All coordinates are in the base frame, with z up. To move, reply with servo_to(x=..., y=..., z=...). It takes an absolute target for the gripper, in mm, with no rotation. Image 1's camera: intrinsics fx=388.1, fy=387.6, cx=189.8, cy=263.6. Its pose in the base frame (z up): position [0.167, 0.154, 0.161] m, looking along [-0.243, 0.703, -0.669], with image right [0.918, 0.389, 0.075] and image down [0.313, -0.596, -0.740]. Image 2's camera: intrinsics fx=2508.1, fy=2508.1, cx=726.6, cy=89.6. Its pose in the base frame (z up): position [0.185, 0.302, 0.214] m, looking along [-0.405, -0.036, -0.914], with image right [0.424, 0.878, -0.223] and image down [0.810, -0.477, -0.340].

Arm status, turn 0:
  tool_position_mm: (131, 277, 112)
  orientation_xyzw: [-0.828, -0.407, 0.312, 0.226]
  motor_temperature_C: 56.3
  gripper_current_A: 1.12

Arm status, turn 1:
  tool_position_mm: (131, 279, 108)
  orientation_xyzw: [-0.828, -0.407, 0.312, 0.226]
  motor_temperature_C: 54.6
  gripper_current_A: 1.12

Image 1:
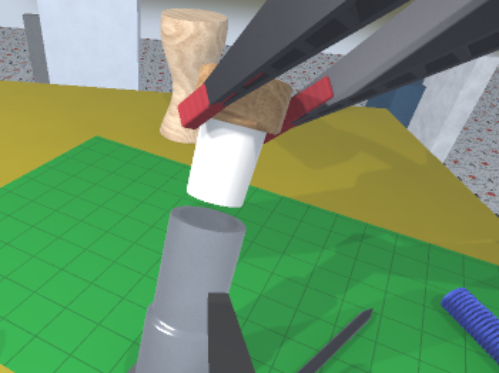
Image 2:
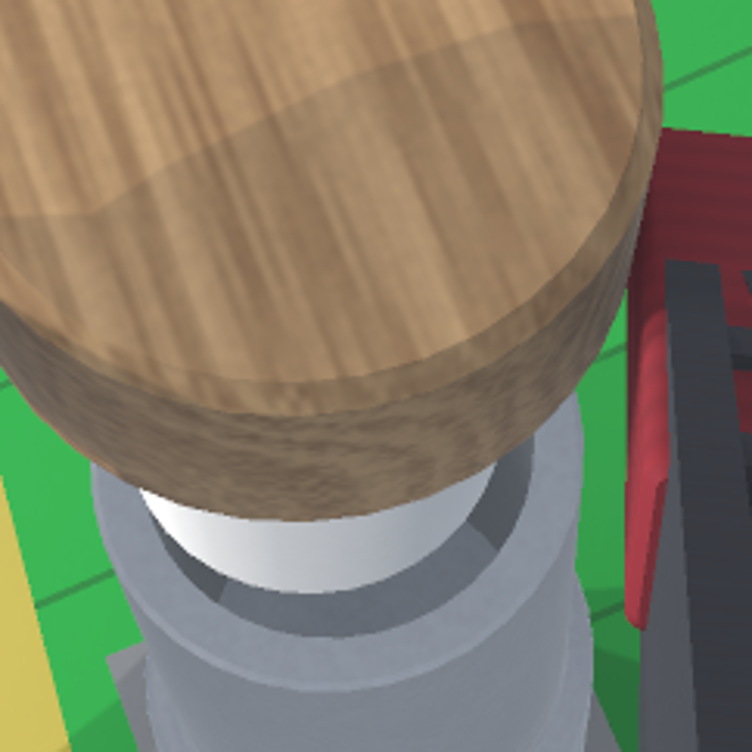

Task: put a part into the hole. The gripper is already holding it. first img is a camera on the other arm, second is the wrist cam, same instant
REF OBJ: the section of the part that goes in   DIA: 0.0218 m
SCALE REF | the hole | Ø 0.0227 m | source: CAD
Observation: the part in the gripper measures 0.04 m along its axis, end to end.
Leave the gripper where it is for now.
servo_to(x=131, y=279, z=108)
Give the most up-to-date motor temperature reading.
54.6 C
